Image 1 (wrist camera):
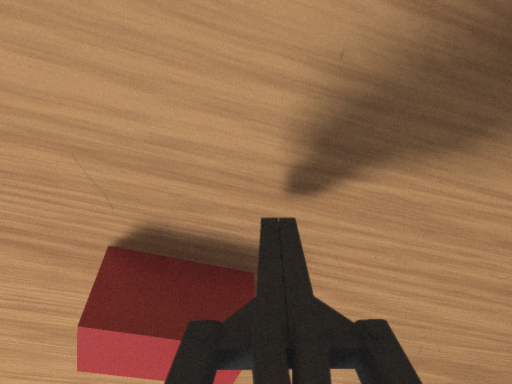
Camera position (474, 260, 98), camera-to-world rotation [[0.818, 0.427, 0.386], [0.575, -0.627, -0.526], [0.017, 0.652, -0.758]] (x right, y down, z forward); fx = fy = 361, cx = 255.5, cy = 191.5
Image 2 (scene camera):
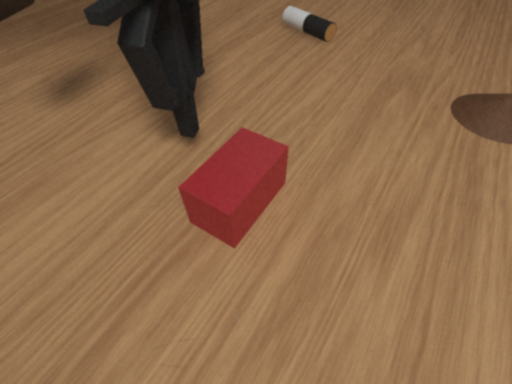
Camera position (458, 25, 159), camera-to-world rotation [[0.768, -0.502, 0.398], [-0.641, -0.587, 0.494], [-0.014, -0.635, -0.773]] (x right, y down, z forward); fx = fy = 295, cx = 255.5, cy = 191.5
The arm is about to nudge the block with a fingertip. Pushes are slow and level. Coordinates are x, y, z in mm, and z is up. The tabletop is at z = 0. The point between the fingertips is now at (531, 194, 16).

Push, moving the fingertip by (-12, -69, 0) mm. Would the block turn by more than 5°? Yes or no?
Yes

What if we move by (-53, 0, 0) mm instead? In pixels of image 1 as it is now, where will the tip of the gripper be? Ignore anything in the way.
(123, 154)

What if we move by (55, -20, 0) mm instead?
(352, 308)

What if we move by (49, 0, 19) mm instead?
(395, 325)
